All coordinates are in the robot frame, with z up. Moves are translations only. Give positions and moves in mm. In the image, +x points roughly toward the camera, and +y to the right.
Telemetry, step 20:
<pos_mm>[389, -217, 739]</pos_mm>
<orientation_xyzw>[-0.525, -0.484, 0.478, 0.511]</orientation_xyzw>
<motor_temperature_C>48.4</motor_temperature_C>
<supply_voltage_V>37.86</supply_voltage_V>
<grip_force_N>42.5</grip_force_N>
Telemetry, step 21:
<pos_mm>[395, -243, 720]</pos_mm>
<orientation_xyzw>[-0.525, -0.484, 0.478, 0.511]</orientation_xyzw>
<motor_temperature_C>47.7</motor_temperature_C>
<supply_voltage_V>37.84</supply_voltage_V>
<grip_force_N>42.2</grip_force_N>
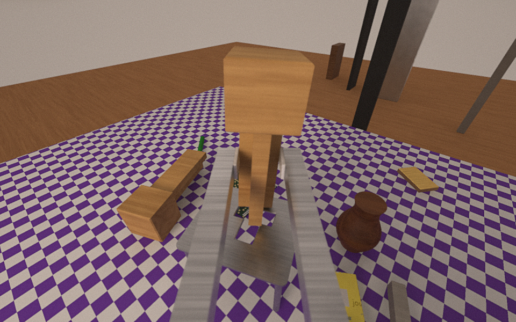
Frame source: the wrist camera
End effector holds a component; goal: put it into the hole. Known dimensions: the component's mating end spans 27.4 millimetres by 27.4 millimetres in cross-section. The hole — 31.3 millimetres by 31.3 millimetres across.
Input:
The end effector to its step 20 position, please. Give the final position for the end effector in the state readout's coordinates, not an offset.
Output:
[389, -217, 739]
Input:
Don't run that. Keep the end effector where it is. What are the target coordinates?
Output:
[395, -243, 720]
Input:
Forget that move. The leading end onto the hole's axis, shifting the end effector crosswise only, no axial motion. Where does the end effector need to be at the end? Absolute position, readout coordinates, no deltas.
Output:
[403, -247, 720]
